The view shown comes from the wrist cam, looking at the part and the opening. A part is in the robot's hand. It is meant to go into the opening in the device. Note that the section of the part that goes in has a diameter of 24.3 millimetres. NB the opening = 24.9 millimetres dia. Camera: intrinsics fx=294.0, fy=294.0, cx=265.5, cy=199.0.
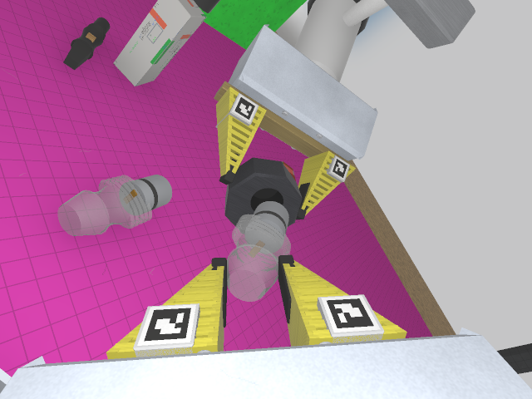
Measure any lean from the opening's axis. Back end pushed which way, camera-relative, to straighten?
Away from the camera.

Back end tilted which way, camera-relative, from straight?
Toward the camera.

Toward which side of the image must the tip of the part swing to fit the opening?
Left

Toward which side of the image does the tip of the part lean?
Right

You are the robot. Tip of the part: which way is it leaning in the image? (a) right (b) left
a

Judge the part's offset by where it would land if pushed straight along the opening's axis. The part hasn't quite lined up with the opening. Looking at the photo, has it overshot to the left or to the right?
It has overshot to the right.

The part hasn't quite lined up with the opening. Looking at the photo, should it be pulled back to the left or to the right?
It should be pulled back to the left.

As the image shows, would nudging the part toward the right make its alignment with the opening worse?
Yes
